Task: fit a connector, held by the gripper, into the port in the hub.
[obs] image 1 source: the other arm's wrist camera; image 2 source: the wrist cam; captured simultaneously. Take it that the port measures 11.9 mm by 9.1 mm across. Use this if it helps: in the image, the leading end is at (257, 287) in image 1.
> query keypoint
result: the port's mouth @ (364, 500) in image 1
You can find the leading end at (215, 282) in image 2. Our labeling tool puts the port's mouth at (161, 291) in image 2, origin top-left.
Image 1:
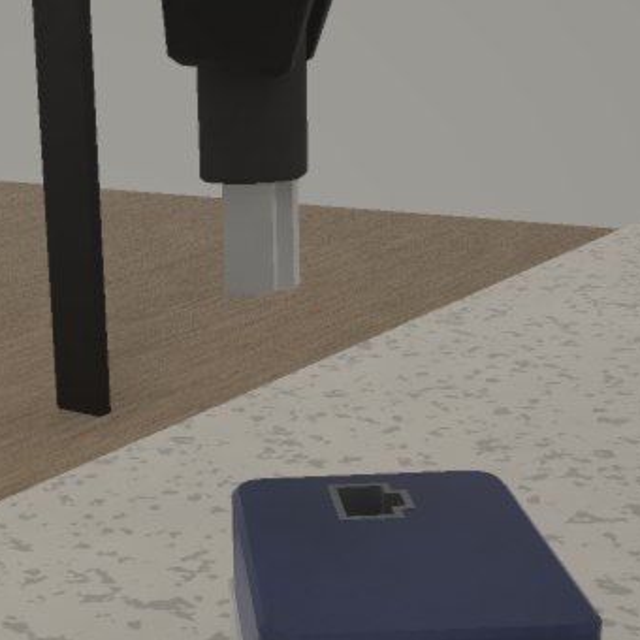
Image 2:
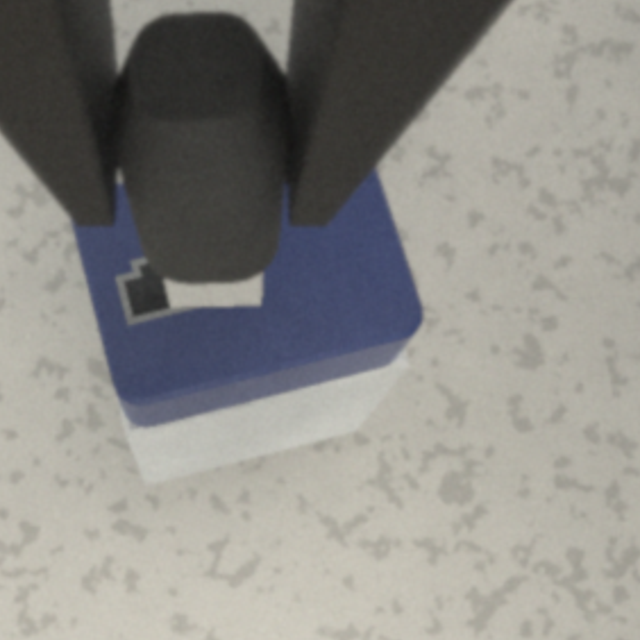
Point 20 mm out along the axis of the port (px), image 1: (364, 370)
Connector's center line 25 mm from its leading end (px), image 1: (252, 102)
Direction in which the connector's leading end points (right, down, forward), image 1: [0.05, 0.97, 0.23]
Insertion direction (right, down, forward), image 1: [0.05, 0.96, 0.28]
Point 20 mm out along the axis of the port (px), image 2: (154, 235)
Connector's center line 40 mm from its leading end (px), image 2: (196, 75)
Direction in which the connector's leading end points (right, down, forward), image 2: [0.06, 0.15, 0.99]
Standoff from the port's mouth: 34 mm
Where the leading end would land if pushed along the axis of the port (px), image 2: (212, 366)
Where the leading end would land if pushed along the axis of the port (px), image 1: (261, 517)
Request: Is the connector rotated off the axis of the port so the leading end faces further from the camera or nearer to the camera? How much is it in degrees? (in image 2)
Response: Further, 1°
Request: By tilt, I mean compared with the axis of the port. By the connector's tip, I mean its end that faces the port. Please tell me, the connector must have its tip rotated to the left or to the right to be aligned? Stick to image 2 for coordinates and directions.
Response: To the left.
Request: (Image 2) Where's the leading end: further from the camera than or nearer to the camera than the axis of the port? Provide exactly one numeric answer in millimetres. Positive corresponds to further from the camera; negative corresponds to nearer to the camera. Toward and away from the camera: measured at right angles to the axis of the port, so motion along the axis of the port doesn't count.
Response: -14
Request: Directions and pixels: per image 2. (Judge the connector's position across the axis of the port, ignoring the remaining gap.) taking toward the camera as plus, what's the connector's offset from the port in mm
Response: +14 mm
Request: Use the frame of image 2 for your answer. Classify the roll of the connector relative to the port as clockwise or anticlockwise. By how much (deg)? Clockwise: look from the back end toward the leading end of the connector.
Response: Clockwise, 15°
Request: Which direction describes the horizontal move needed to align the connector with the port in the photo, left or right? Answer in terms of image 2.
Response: Left
